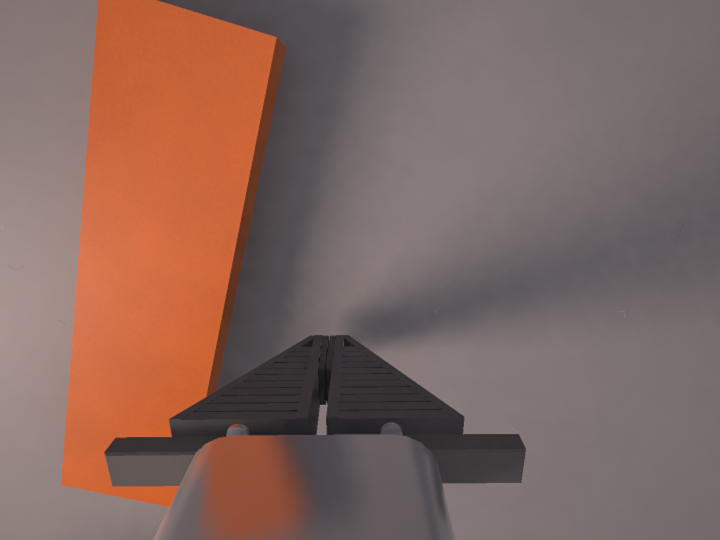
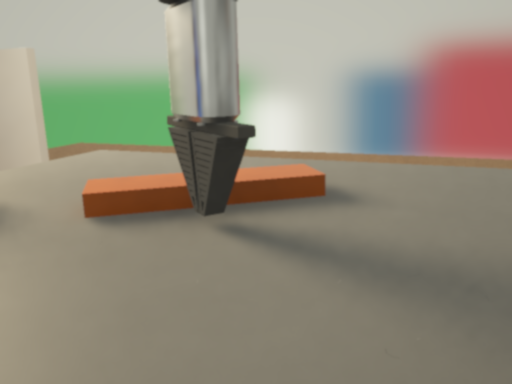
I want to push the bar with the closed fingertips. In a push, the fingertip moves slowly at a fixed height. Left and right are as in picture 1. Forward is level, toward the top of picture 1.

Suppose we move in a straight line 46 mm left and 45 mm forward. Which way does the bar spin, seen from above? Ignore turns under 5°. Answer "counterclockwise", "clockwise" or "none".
counterclockwise
